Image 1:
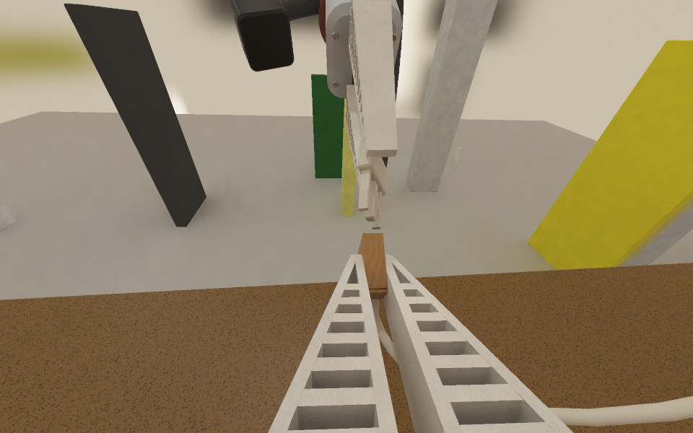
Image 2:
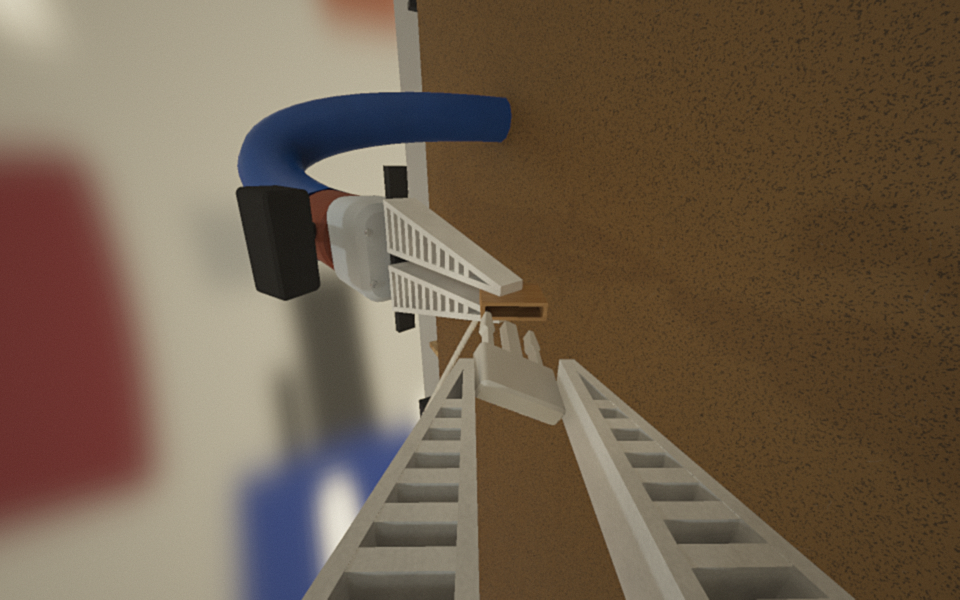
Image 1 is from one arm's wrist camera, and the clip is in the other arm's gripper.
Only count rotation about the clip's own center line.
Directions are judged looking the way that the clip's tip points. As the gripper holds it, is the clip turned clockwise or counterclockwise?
Clockwise
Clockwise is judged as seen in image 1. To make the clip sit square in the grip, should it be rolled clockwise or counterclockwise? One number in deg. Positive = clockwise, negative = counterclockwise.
25.9
